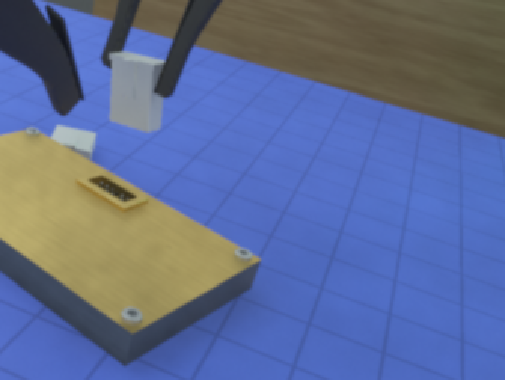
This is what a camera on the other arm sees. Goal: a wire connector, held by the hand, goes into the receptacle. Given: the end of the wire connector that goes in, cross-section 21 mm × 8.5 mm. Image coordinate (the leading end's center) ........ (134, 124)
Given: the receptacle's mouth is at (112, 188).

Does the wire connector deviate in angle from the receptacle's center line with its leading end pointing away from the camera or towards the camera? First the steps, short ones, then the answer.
Leading end at (134, 124)
20 mm back along its center line: (138, 72)
If it were straight, that would be at (144, 74)
The difference has a component of 1.2 px away from the camera
At about 0.79 px/mm, that's 1.2 / 0.79 = 1.5 mm
Its back end leans asin(1.5 / 20) = 4° that way, so its leading end points towards the camera
Answer: Towards

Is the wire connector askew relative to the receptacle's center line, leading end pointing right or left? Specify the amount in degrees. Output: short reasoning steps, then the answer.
Leading end at (134, 124)
20 mm back along its center line: (138, 72)
If it were straight, that would be at (144, 74)
The difference has a component of 6.2 px left
At about 2.61 px/mm, that's 6.2 / 2.61 = 2.4 mm
Its back end leans asin(2.4 / 20) = 7° that way, so its leading end points right
Answer: Right, 7°

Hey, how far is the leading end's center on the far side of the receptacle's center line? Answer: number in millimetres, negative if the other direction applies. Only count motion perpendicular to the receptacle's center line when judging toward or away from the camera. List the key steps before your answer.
Leading end at (134, 124), receptacle at (112, 188)
Gap along the axis ≈ 24.8 mm
Pushed straight in, it lands at (124, 180)
Its miss has a component of 9.7 px away from the camera
Scale that way ≈ 1.06 px/mm
Offset = 9.7 / 1.06 = 9.2 mm
Answer: 9.2
